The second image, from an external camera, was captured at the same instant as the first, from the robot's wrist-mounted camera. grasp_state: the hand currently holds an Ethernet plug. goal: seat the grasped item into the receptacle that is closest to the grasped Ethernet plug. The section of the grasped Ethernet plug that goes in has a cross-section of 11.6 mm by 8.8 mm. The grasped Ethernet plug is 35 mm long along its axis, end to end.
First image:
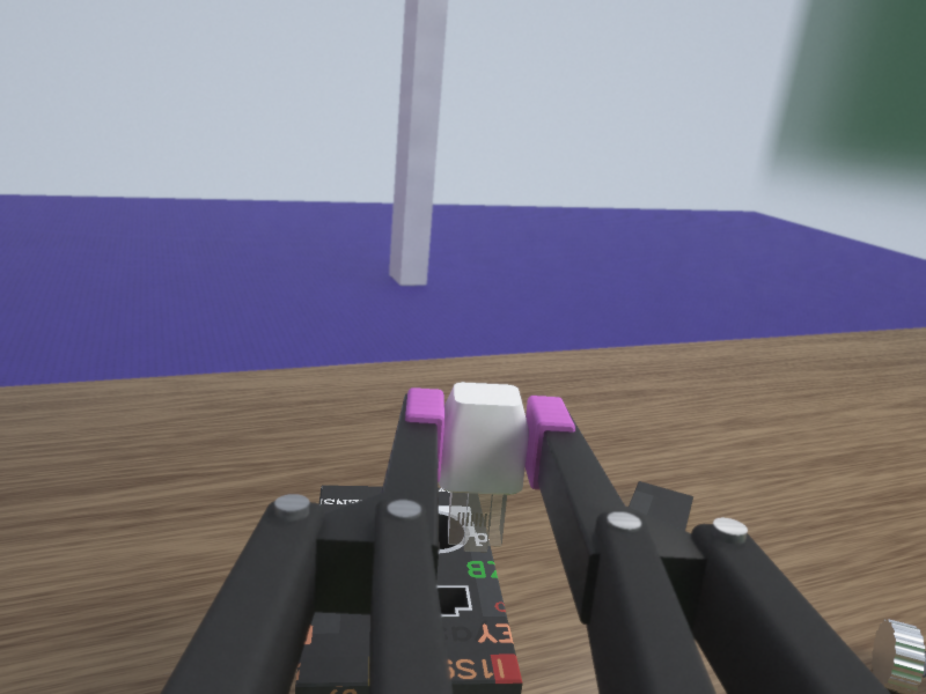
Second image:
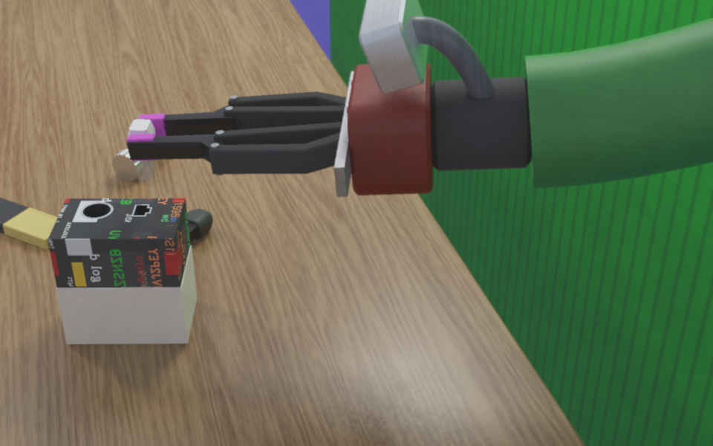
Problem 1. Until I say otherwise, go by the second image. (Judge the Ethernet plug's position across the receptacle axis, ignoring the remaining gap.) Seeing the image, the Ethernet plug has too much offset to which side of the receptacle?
The right
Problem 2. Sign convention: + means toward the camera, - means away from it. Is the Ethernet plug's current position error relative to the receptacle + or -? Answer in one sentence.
The error is -.
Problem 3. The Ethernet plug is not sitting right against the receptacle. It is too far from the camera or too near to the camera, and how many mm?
Too far from the camera, by 4 mm.
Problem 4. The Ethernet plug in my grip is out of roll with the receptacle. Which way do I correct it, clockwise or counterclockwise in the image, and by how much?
Counterclockwise, by 4°.
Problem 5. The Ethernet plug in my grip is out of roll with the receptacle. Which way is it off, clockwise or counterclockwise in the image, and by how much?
Clockwise, by 4°.
